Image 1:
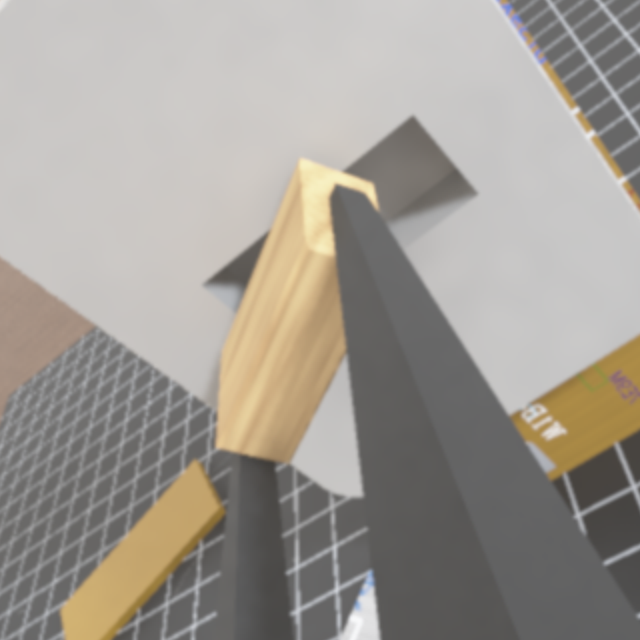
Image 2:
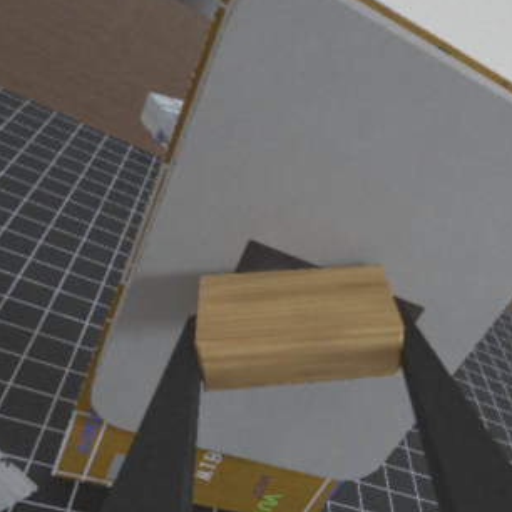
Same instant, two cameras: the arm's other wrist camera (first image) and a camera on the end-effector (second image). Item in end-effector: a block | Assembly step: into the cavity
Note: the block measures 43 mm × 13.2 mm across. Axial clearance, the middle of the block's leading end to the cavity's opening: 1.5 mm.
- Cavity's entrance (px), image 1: (337, 240)
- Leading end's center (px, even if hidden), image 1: (292, 270)
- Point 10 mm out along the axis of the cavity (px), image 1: (342, 270)
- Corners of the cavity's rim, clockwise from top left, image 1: (201, 285), (413, 114), (479, 194), (274, 345)
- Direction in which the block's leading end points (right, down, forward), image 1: [-0.10, -0.63, 0.77]
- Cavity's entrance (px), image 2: (325, 306)
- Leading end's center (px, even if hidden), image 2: (293, 291)
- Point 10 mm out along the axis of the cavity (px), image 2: (329, 329)
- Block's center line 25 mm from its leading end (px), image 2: (302, 353)
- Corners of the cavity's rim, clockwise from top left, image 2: (249, 238), (425, 308), (388, 361), (218, 303)
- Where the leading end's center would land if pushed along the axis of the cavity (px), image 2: (293, 288)
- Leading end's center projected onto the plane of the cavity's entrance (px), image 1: (292, 266)

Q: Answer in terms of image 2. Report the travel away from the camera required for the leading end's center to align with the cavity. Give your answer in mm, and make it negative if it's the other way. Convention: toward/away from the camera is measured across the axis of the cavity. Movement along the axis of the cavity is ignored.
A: 7

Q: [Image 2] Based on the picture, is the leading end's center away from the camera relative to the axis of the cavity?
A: No

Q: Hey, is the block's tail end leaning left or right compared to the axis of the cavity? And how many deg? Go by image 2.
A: Right, 1 degree

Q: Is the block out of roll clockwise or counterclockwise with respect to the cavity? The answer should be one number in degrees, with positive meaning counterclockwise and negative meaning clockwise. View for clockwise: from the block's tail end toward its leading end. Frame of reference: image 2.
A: 28

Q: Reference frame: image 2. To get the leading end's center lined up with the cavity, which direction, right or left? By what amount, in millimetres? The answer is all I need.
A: Right, 7 mm

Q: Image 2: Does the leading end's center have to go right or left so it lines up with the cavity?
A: Right
